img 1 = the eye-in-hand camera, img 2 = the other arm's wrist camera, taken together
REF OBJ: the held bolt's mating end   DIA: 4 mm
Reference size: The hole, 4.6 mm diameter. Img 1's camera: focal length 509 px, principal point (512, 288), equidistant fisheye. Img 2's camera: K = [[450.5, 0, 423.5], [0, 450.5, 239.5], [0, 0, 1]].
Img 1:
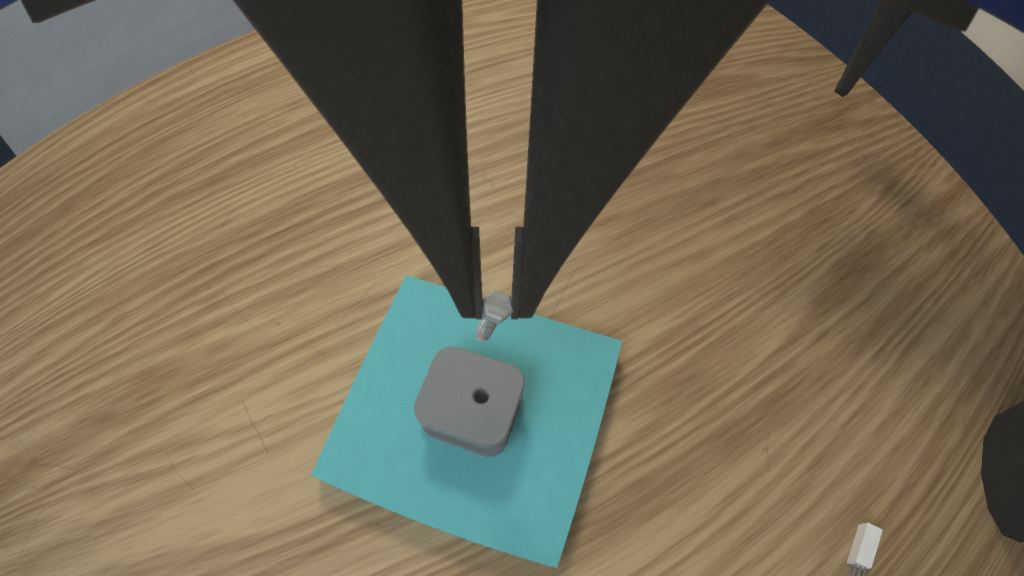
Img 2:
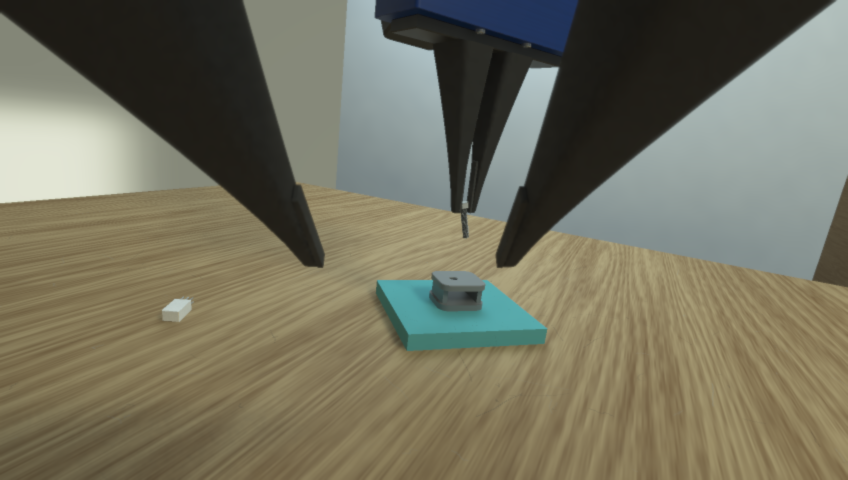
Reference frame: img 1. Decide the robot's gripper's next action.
Tilt the held bolt's top 10 degrees to the left and 8 degrees further from the camera, pivoting on its tip. Move the held bolt 2 mm to the left and 7 mm nearer to the camera. Then slide it straight in.
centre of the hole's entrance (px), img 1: (481, 395)
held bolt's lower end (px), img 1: (482, 334)
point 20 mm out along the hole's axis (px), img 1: (479, 372)
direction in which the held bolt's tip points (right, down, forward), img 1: [-0.22, 0.39, 0.89]
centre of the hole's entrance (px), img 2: (453, 278)
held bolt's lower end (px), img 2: (465, 237)
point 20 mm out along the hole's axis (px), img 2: (457, 247)
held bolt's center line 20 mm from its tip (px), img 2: (462, 204)
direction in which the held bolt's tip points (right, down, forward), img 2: [0.11, 0.96, 0.26]
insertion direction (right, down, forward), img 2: [-0.11, 0.96, 0.24]
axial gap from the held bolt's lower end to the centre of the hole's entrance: 28 mm
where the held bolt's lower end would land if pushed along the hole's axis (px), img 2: (459, 282)
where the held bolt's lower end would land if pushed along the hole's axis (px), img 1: (484, 373)
